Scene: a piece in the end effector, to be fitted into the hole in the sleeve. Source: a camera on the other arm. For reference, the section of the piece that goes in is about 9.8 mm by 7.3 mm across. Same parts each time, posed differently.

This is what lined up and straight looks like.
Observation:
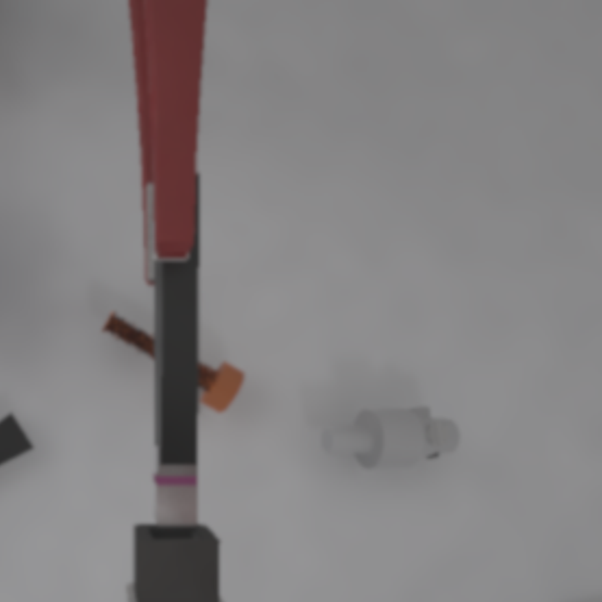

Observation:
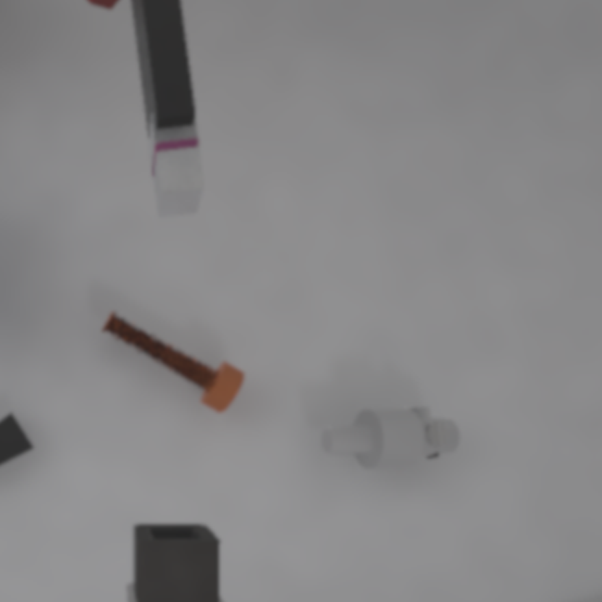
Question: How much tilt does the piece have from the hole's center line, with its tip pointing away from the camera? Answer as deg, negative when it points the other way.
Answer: -7.5

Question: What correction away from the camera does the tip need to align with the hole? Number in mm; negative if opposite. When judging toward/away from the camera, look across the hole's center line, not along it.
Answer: 5.3

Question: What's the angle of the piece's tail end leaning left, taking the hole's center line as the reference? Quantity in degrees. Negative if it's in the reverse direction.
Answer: 7.4
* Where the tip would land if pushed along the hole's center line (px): (178, 537)

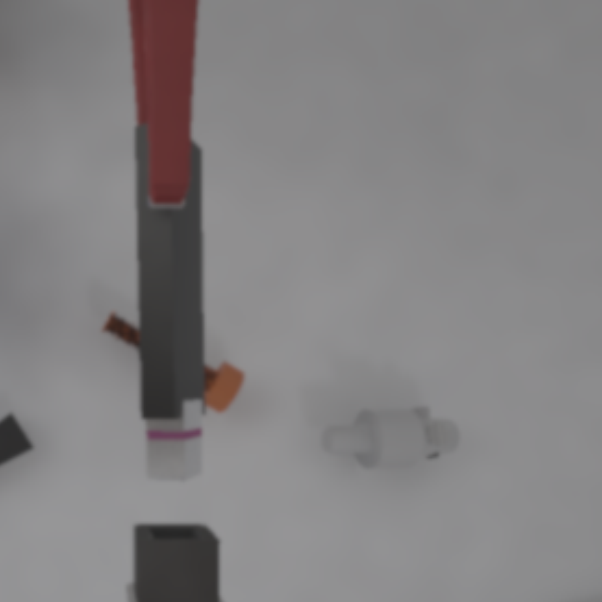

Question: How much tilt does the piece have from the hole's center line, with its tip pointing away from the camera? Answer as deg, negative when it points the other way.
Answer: 2.1

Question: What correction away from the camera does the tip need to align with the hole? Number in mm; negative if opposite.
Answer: 0.0

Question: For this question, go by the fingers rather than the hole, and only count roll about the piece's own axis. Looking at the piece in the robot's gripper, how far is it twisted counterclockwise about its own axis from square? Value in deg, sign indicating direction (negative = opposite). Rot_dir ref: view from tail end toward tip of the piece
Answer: -26.9

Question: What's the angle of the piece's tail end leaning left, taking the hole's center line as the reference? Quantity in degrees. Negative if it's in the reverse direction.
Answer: 1.3
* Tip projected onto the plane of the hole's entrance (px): (175, 532)

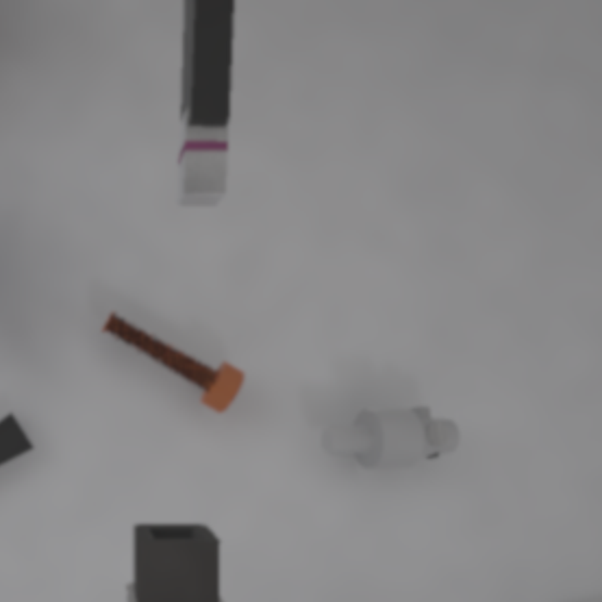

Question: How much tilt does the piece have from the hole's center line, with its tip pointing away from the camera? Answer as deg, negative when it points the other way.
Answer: 6.4

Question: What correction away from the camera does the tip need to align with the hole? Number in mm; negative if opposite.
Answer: 1.2

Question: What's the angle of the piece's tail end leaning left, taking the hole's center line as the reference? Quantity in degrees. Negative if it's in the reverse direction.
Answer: -1.5
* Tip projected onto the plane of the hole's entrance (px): (198, 534)

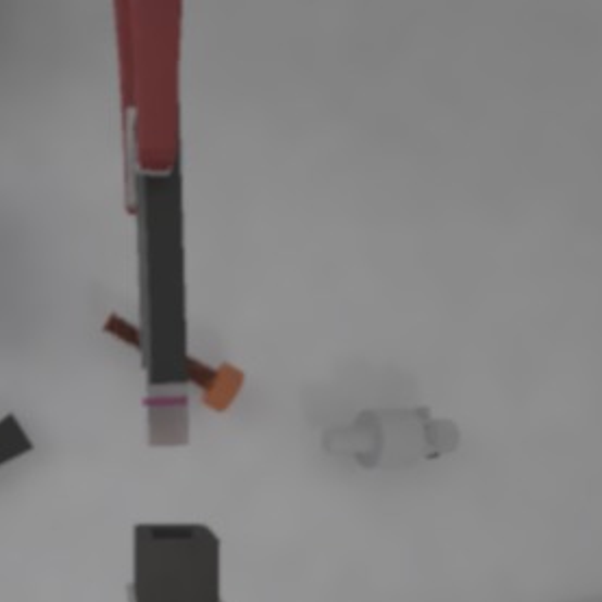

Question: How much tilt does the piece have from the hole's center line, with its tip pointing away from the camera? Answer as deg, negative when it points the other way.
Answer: 1.3

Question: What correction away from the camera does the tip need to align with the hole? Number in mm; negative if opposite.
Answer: -0.4

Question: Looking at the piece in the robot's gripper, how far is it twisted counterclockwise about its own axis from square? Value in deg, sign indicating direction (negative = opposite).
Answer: 0.0

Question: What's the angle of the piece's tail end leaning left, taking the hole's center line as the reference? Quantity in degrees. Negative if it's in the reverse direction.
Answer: 2.1
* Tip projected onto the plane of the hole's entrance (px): (165, 531)

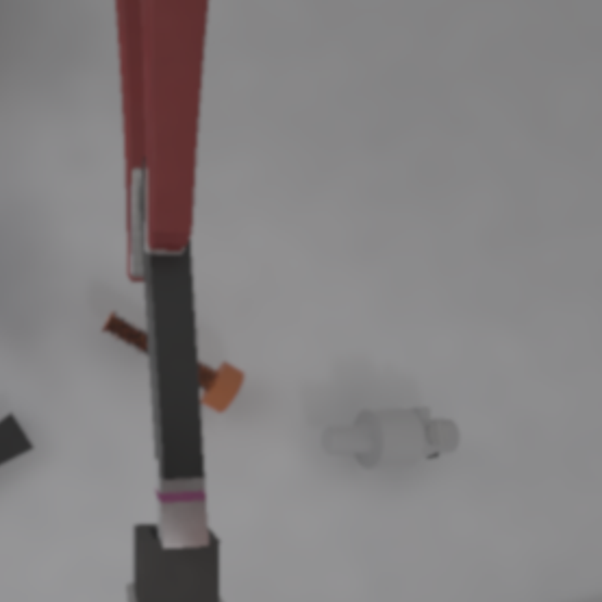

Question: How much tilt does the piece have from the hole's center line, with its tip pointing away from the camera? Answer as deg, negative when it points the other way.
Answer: -1.5

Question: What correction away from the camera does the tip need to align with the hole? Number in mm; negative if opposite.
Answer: 13.0

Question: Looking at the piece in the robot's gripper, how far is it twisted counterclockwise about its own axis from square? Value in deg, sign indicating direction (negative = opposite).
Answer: -4.3

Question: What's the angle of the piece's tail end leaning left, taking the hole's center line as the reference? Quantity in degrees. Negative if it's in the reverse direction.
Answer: 3.8
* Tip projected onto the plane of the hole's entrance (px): (182, 546)

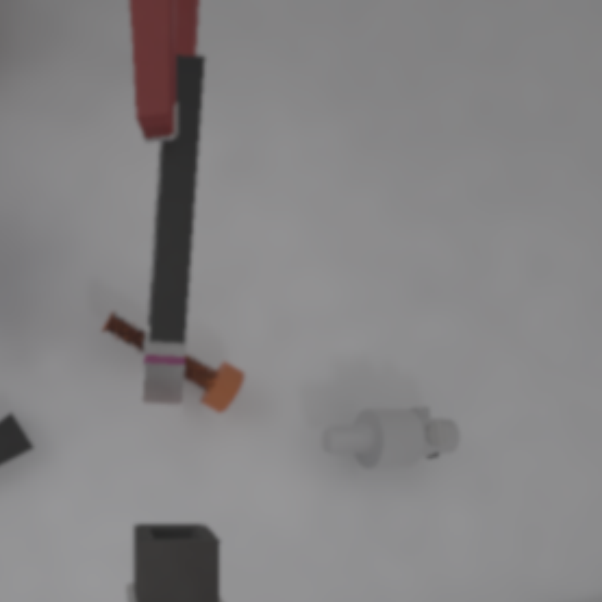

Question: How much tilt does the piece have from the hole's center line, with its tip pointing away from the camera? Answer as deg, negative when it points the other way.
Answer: -0.4

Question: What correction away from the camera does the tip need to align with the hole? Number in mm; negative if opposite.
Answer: -4.2

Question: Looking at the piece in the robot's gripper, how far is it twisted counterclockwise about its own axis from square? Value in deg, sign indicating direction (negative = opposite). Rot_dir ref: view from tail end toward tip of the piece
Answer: 12.7

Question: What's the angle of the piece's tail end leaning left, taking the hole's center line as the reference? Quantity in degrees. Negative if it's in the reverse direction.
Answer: -3.6
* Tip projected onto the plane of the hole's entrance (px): (160, 528)

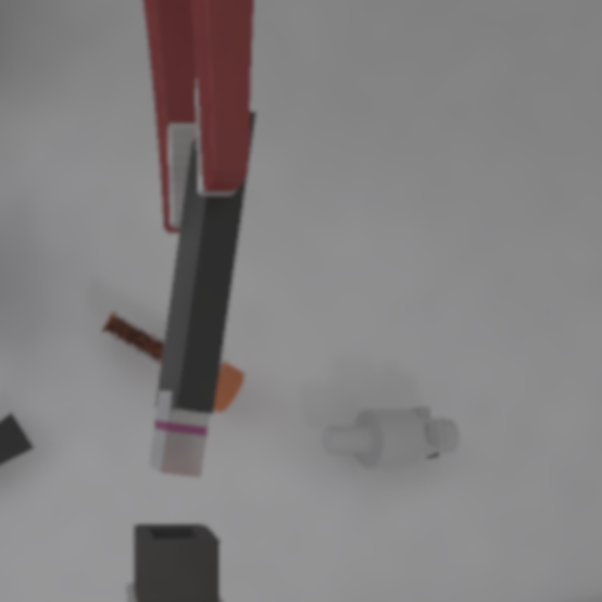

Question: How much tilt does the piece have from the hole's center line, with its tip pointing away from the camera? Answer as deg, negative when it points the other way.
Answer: -0.9

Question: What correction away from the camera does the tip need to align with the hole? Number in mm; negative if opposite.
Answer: 4.4

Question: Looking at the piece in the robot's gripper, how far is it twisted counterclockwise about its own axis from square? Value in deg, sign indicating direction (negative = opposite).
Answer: 0.1

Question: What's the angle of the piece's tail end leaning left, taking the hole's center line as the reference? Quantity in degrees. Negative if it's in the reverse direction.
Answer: -7.6
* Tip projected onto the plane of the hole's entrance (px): (173, 536)
